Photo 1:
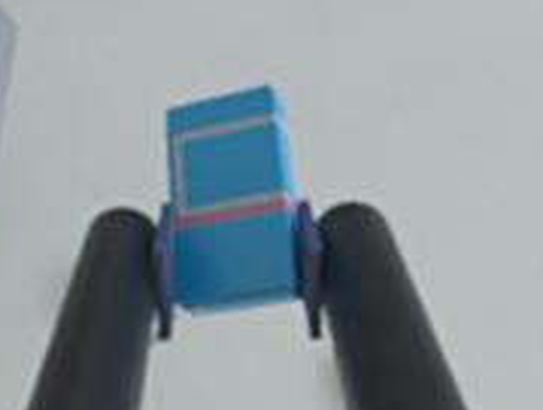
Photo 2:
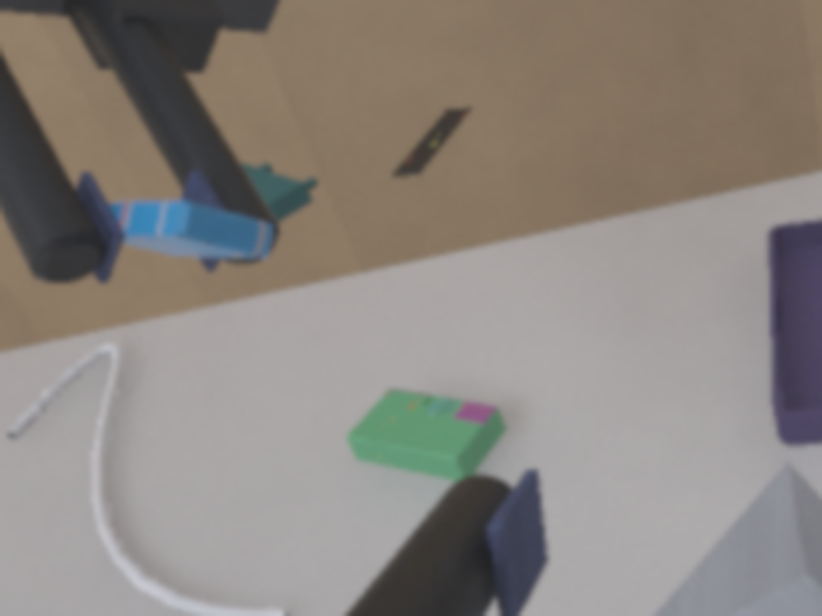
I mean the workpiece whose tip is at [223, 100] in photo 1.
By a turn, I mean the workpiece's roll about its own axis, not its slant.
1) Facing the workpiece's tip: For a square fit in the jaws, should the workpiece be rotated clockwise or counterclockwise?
Counterclockwise

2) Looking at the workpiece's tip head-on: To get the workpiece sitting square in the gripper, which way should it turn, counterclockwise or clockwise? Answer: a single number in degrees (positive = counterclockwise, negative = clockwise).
18

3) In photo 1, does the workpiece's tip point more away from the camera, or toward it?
Away

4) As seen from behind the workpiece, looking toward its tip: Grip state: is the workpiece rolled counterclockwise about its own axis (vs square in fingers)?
Yes

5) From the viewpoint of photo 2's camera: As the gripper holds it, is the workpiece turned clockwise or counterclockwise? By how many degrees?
Clockwise, 18°
